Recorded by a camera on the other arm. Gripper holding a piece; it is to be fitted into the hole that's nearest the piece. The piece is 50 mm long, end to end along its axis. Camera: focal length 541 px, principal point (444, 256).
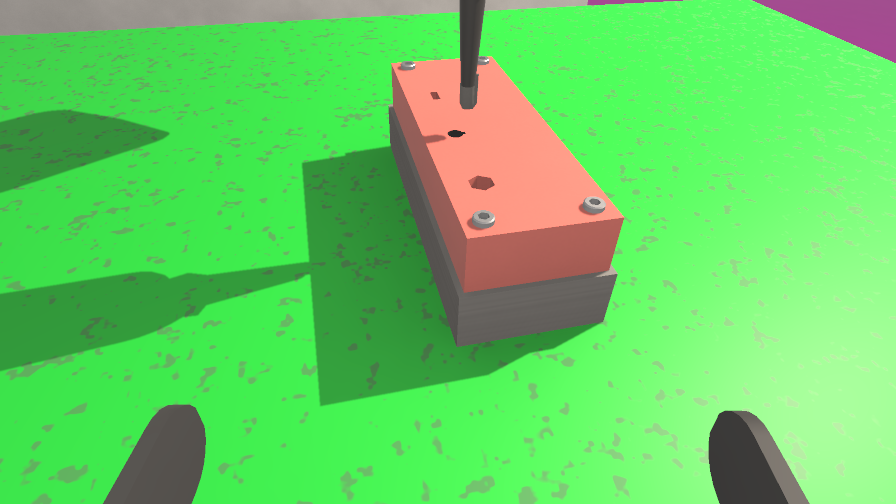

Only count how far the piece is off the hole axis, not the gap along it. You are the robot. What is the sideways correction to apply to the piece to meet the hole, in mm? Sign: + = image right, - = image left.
-3.0 mm
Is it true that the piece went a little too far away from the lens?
Yes
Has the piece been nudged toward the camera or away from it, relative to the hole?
Away from it
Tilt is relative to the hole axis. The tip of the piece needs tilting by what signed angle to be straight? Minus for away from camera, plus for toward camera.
-9°
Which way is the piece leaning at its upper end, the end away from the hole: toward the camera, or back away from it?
Back away from it
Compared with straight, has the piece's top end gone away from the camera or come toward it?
Away
